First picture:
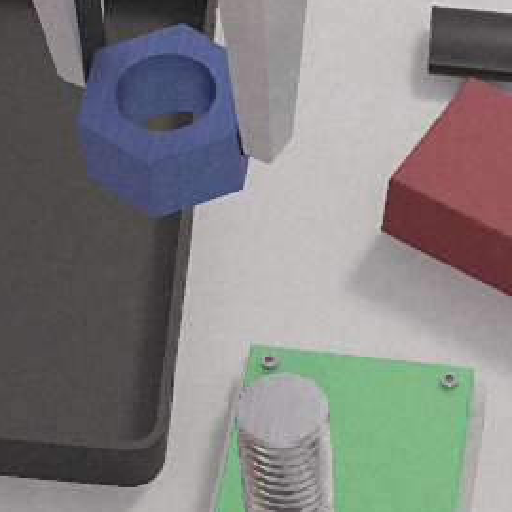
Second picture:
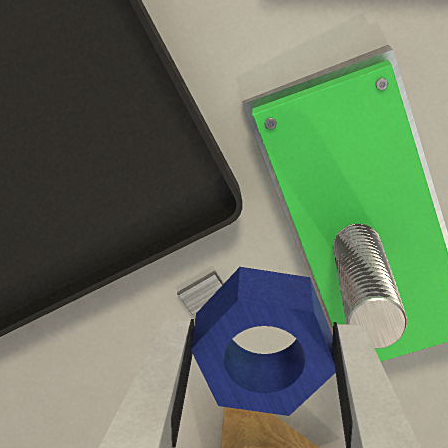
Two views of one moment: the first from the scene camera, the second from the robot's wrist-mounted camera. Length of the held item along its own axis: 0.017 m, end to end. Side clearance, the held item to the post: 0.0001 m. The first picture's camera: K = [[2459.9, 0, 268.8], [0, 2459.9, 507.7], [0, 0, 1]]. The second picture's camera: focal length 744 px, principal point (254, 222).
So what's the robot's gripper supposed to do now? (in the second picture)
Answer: Tilt the held item's rear end 2.7 degrees towards the camera, pivoting on its leading end. Shift the held item 32.8 mm right and 27.8 mm away from the camera. Then push it straight on.
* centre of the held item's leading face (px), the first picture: (173, 148)
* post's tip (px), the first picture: (281, 407)
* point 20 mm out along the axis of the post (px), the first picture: (277, 347)
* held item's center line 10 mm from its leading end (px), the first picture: (168, 115)
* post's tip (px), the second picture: (377, 324)
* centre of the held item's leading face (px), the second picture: (264, 322)
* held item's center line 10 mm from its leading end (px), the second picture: (264, 344)
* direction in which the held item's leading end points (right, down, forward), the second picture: [0.01, -0.43, 0.90]
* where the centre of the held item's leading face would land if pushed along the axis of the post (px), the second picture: (265, 261)
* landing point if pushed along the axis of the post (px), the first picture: (187, 270)
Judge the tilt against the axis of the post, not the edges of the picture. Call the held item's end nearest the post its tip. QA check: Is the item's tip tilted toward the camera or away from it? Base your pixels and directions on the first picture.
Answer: The tip is tilted 2.5° away from the camera.
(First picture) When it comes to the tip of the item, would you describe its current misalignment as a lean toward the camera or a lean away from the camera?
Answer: Away
